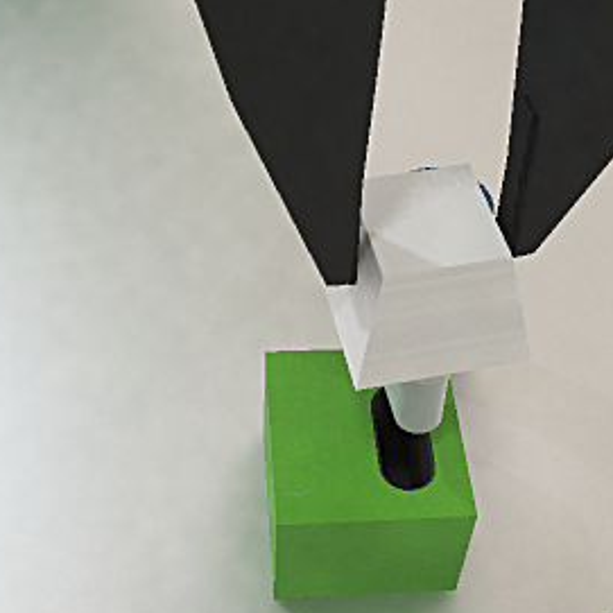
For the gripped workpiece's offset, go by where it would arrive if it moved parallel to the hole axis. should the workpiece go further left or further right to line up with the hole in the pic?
further right
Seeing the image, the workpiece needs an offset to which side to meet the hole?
The right
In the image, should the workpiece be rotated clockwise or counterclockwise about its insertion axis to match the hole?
clockwise
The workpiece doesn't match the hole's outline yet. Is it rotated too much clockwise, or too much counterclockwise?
It's rotated too much counterclockwise.
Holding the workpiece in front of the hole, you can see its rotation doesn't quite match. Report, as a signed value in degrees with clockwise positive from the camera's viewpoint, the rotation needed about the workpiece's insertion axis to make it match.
+8 degrees
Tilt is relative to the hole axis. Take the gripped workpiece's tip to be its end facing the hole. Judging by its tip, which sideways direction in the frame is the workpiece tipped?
Right
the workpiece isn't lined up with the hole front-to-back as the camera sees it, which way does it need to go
forward, toward the camera
